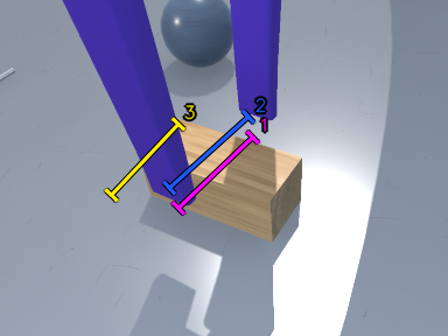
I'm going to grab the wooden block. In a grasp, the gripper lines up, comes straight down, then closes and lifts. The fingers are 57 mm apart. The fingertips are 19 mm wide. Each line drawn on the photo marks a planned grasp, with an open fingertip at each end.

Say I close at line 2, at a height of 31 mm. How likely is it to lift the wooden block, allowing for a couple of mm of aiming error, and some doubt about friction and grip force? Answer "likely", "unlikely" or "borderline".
unlikely
